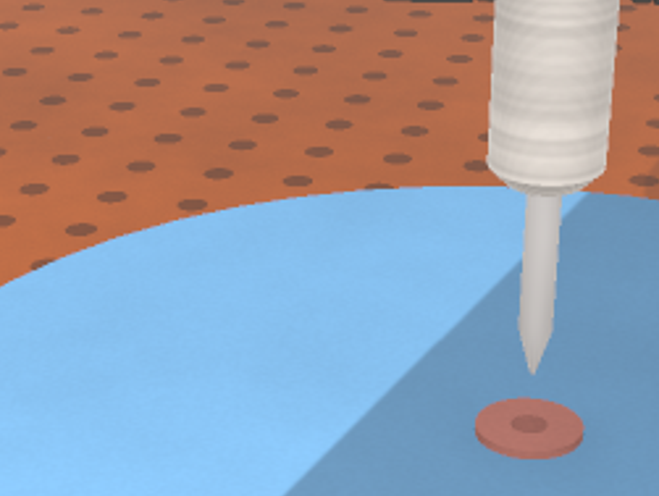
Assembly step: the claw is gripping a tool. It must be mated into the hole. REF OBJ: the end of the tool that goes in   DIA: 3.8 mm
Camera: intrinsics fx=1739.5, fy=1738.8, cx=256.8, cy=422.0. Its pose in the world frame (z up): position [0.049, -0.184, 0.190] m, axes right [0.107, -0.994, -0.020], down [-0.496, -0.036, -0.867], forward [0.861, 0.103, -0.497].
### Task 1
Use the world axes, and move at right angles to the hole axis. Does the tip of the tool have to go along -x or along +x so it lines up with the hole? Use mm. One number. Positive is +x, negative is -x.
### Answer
-1
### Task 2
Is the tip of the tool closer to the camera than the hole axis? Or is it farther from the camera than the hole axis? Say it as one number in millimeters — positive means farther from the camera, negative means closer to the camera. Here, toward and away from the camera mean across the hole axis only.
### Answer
1
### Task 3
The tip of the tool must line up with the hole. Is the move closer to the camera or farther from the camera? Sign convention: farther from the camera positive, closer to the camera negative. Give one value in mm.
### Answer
-1
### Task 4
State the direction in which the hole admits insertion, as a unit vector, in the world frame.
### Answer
[0.00, 0.00, -1.00]
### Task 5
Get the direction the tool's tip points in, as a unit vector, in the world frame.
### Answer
[0.00, 0.00, -1.00]
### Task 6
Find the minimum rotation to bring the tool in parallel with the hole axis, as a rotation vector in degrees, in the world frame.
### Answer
[0, 0, 0]
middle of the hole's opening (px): (529, 424)
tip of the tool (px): (532, 373)
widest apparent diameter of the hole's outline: 37 px
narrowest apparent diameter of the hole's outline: 18 px
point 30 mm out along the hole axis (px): (545, 185)
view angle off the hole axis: 60°
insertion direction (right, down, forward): [0.02, 0.87, 0.50]
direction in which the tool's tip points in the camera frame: [0.02, 0.87, 0.50]
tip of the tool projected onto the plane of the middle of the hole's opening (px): (529, 421)
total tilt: 0°
